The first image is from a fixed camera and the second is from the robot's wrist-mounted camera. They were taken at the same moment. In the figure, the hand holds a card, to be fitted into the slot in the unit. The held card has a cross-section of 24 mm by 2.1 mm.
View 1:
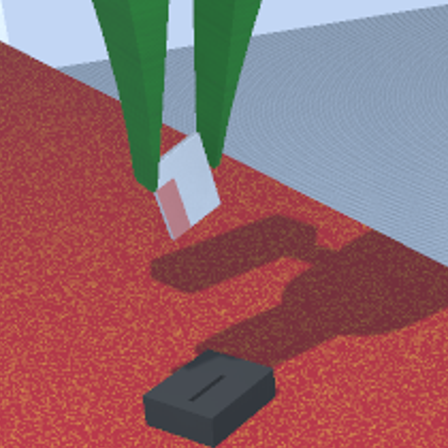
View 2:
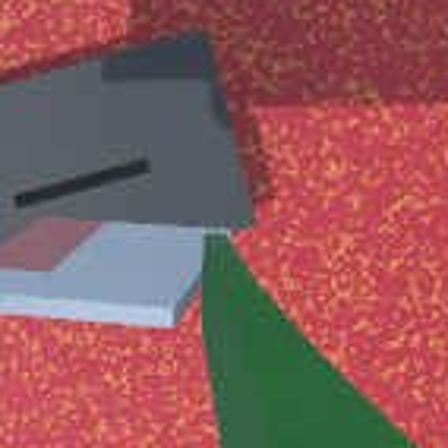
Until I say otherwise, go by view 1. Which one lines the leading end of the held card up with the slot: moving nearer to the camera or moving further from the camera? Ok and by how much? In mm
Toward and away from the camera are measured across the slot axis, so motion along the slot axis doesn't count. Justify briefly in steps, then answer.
Leading end at (196, 221), slot at (207, 387)
Gap along the axis ≈ 72.4 mm
Pushed straight in, it lands at (209, 386)
Its miss has a component of 1.3 px further from the camera
Scale that way ≈ 1.2 px/mm
Offset = 1.3 / 1.2 = 1.1 mm
Answer: nearer, 1.1 mm
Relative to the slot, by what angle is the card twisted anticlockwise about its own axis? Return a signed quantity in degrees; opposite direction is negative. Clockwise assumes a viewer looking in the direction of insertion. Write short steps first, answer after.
Across its leading end, its midline runs from (172, 239) to (219, 203)
Matched to the slot, that would run from (179, 242) to (212, 200)
So it's rolled about 16° clockwise
Answer: -16
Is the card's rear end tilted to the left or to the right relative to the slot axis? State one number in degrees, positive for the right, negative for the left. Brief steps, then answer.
Leading end at (196, 221)
30 mm back along its center line: (173, 155)
If it were straight, that would be at (189, 140)
The difference has a component of 17.1 px to the left
At about 2.82 px/mm, that's 17.1 / 2.82 = 6.1 mm
Its rear end leans asin(6.1 / 30) = 12° that way, so its leading end points to the right
Answer: -12
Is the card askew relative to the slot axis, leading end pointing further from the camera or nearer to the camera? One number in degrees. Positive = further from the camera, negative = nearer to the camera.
18
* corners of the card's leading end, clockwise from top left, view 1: (171, 238), (217, 202), (220, 204), (174, 240)
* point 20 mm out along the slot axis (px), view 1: (204, 345)
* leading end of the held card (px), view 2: (134, 231)
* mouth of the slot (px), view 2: (82, 183)
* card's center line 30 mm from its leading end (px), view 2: (61, 303)
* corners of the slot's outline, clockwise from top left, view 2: (12, 195), (147, 157), (151, 171), (16, 209)
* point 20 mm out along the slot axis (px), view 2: (90, 194)
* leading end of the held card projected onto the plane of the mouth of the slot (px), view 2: (90, 181)
